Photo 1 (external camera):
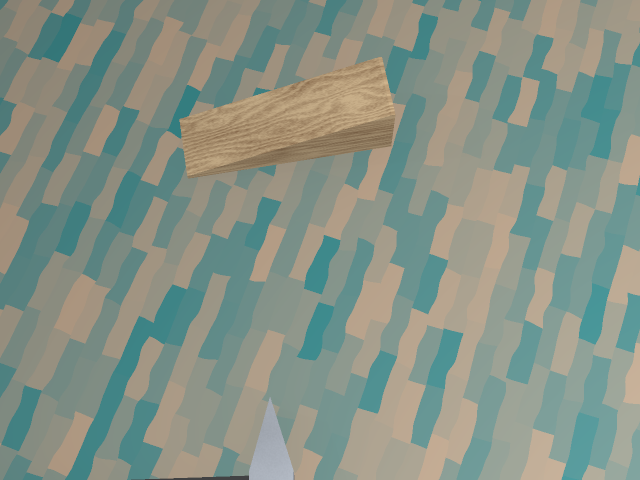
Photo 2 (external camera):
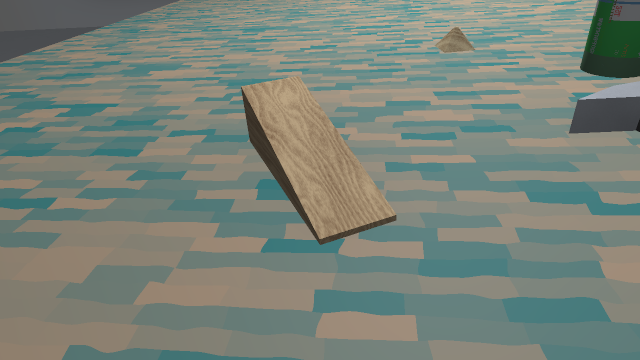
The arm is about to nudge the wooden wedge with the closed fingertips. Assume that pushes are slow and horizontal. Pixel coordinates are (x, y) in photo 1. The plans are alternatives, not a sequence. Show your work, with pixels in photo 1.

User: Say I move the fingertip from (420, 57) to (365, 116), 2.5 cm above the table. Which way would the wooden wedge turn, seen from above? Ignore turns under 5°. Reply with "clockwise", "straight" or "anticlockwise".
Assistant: Center of mass: (312, 118)
Looking along the push, its line passes 2.5 cm left of the center of mass.
Pushing on the left turns it clockwise.
Answer: clockwise

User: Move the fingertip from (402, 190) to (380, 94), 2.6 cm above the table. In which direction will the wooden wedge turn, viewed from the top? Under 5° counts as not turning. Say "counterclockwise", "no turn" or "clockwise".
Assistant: Center of mass: (312, 118)
Looking along the push, its line passes 3.6 cm right of the center of mass.
Pushing on the right turns it counterclockwise.
Answer: counterclockwise

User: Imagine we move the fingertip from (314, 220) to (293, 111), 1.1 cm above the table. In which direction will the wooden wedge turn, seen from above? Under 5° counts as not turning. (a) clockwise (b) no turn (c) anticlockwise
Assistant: Center of mass: (312, 118)
Looking along the push, its line passes 0.9 cm left of the center of mass.
Pushing on the left turns it clockwise.
Answer: a
